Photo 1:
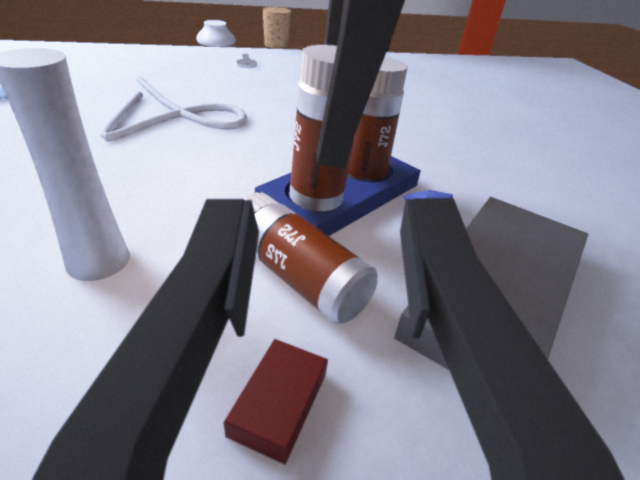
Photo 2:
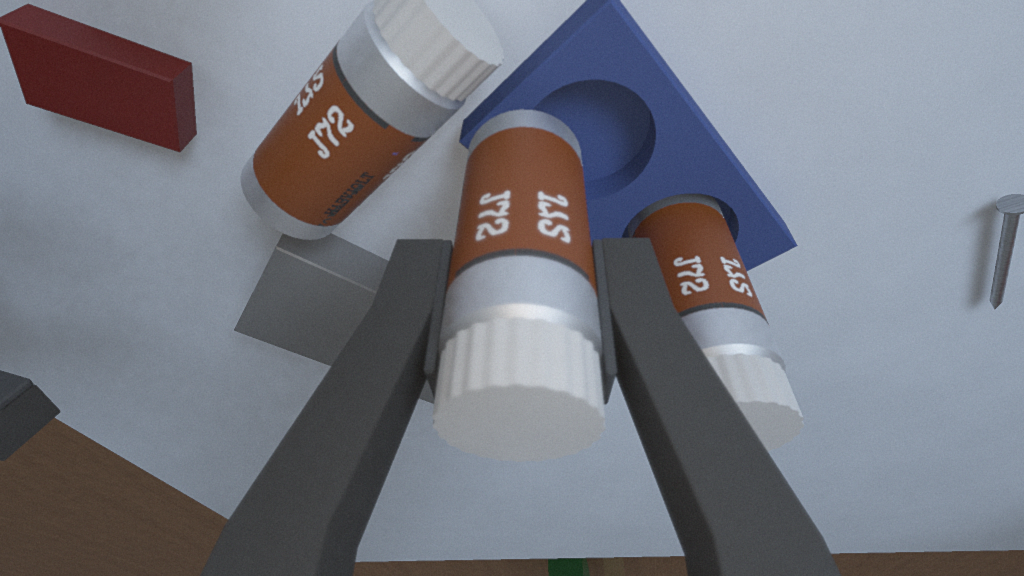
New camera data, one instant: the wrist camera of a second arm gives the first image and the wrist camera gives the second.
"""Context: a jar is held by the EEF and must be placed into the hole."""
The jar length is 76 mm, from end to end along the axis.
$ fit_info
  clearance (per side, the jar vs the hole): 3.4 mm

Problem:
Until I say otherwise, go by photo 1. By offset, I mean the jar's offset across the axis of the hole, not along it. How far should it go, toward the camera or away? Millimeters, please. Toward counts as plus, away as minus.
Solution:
-16.9 mm
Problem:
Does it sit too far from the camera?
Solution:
No.
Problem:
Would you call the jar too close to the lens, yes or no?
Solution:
Yes
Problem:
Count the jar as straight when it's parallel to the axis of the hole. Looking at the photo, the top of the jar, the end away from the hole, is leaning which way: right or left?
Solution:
right
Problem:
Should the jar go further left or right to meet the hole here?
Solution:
left
